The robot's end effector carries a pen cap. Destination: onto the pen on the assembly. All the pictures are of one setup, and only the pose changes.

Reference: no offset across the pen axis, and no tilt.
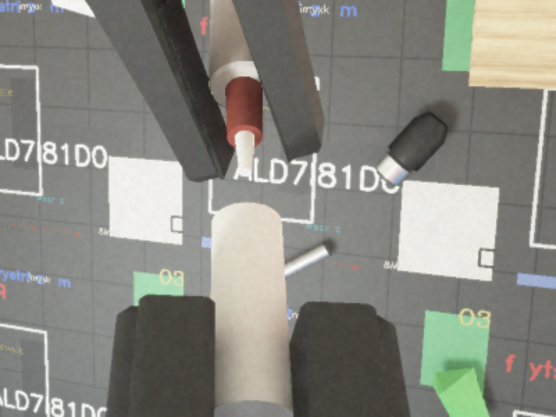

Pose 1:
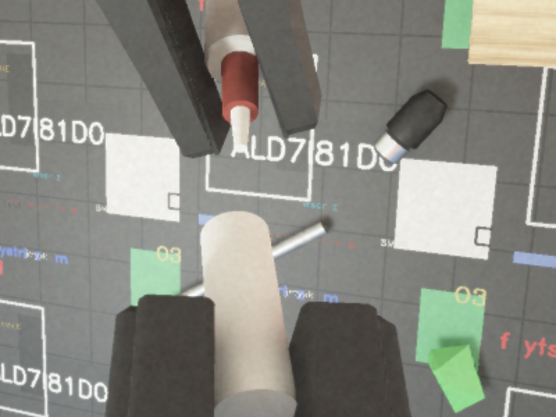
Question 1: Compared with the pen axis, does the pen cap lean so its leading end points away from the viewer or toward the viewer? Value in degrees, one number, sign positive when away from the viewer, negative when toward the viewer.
9
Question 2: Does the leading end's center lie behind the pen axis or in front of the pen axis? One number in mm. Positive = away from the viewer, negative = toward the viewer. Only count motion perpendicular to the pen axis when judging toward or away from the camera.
5.8
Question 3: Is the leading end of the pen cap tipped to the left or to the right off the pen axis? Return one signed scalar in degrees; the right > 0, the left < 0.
-5
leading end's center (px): (234, 233)
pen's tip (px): (240, 148)
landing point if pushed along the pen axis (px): (234, 172)
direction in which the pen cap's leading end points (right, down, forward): [-0.06, -0.65, 0.76]

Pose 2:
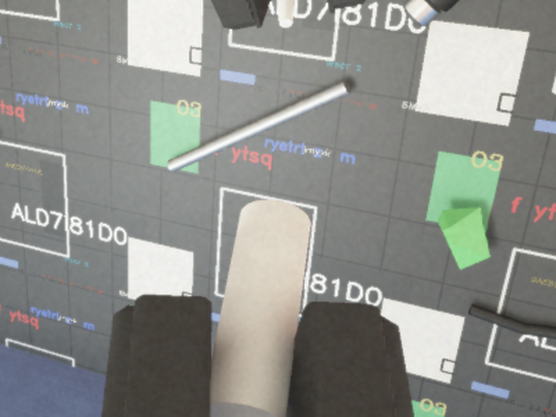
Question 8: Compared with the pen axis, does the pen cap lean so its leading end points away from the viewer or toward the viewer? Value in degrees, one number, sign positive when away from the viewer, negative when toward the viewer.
9
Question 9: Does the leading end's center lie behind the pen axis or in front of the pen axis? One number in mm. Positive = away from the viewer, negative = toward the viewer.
11.7
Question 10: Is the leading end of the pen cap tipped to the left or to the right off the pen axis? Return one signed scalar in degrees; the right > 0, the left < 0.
7
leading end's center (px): (275, 218)
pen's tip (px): (285, 23)
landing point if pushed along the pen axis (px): (277, 68)
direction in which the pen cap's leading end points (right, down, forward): [0.19, -0.78, 0.59]

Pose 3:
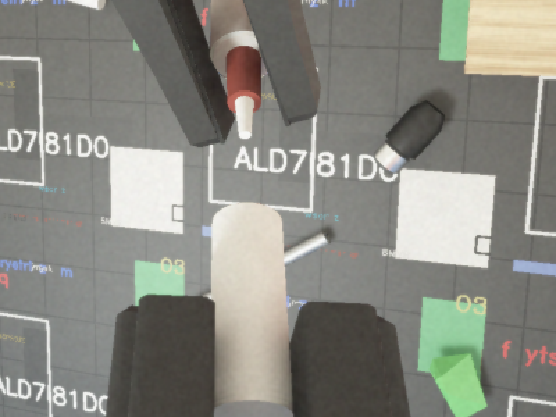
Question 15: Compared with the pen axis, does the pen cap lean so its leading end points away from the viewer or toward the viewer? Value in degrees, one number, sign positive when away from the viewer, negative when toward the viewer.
0
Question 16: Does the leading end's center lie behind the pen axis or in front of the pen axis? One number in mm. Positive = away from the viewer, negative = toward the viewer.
-0.2
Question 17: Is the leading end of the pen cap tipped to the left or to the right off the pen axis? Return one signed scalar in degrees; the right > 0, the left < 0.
0
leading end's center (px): (247, 222)
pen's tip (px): (245, 135)
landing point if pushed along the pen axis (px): (245, 134)
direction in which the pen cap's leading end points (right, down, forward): [0.01, -0.75, 0.66]

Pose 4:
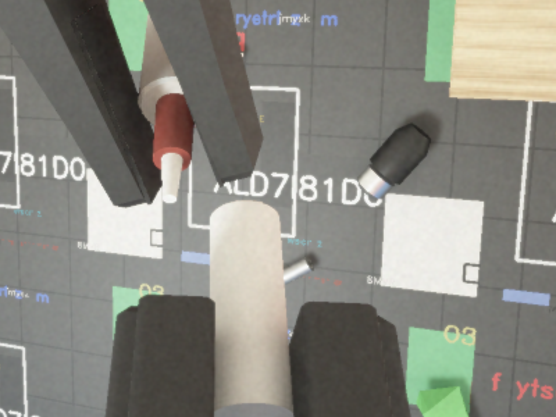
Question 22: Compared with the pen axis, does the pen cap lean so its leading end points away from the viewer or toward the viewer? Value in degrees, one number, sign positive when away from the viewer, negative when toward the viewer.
-3
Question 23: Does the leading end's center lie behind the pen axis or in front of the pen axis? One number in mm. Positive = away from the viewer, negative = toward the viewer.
3.9
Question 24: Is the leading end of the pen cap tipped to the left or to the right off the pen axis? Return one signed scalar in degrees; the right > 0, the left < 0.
-1
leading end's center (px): (244, 219)
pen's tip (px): (169, 199)
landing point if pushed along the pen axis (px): (244, 217)
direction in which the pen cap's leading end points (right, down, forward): [0.00, -0.77, 0.64]

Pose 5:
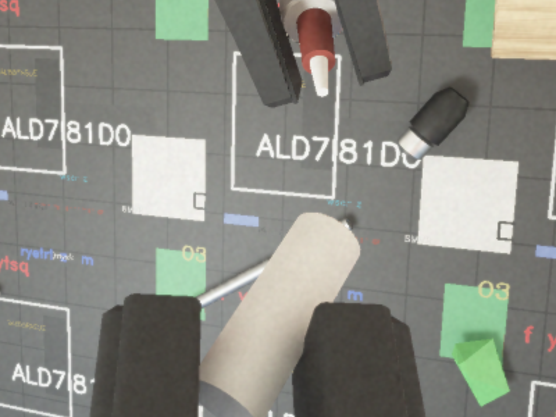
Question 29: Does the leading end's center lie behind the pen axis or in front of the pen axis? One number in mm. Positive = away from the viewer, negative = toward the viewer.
1.8
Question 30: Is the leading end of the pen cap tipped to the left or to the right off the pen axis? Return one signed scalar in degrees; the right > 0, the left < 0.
31
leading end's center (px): (328, 236)
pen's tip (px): (322, 92)
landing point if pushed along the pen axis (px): (313, 101)
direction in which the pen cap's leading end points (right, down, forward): [0.53, -0.65, 0.54]
